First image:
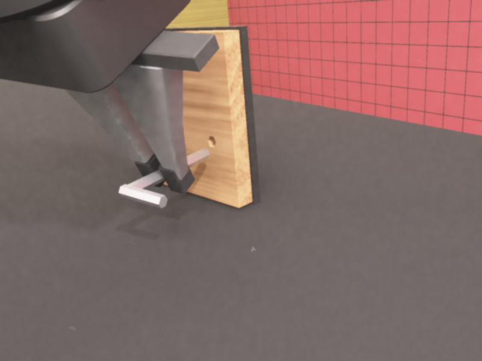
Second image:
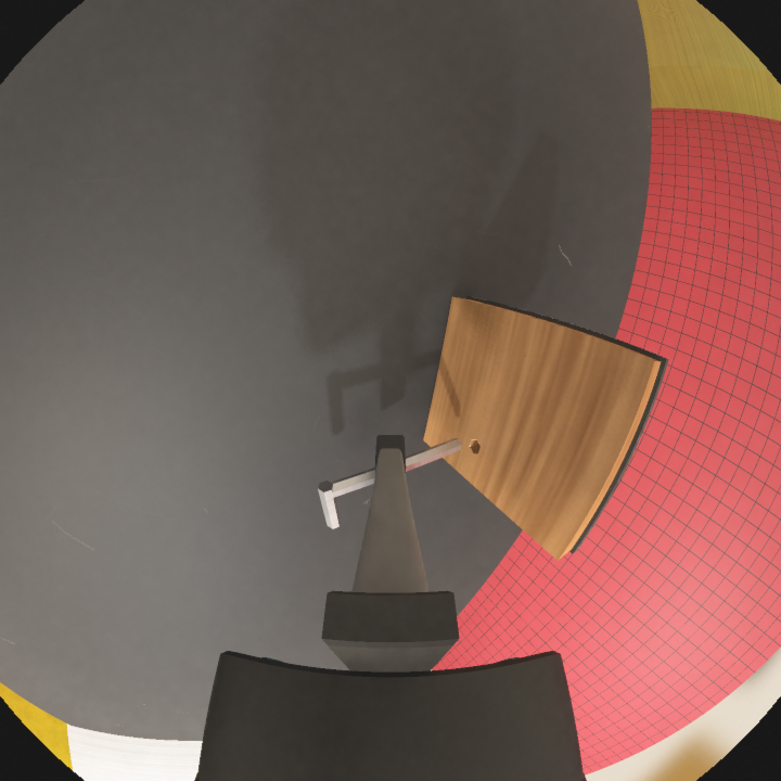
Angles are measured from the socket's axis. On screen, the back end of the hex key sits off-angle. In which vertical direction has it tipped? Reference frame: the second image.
Down

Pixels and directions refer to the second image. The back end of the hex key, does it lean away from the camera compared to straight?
Yes

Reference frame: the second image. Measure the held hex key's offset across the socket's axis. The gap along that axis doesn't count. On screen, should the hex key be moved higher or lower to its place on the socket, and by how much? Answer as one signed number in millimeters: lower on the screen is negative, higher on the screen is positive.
-2.7 mm

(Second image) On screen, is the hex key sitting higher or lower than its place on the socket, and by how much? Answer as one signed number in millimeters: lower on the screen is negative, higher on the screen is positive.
+2.7 mm

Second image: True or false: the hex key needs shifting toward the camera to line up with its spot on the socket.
True

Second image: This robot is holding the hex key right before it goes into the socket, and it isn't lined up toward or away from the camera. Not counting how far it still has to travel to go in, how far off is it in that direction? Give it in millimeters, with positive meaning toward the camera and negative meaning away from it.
-4.0 mm
